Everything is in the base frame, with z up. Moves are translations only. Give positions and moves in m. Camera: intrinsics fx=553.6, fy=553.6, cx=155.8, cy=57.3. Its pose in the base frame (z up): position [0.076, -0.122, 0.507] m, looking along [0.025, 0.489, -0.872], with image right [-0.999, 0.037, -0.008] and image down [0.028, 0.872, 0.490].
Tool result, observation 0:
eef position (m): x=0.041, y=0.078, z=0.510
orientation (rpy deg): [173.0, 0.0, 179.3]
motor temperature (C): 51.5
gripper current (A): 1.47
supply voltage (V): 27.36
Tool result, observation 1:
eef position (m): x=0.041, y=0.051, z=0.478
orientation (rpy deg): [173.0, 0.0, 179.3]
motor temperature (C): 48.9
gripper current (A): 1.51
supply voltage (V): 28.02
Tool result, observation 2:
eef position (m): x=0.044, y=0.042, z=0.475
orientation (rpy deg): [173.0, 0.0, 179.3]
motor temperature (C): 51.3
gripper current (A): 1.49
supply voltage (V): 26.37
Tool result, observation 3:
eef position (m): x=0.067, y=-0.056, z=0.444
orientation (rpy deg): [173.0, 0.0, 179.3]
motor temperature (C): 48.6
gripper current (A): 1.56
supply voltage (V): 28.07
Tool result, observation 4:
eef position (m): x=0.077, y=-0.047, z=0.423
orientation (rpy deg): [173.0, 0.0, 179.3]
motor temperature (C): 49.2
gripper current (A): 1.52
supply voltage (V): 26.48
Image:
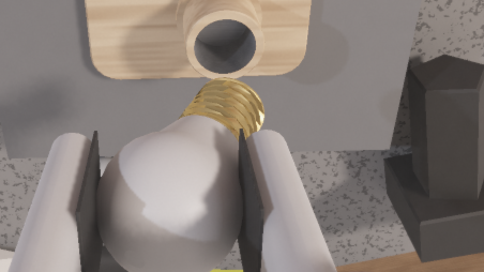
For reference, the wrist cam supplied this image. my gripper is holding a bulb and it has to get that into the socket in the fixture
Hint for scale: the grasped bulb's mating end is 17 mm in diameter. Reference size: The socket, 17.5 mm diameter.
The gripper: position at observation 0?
x=0.041, y=0.078, z=0.510
